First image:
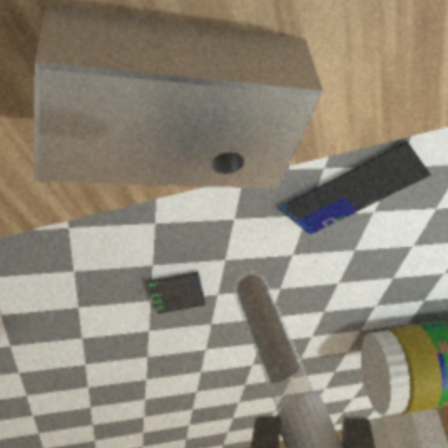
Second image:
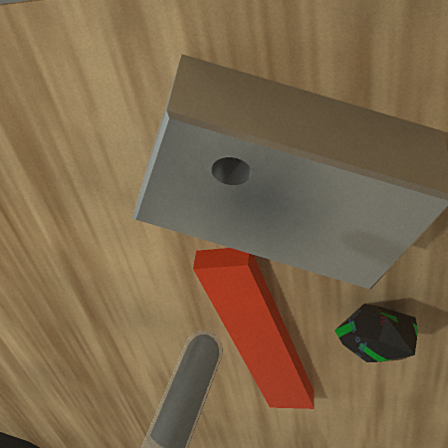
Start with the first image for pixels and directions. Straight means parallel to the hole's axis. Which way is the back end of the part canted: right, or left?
It's canted right.

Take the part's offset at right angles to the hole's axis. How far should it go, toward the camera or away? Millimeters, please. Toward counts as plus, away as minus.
-9 mm
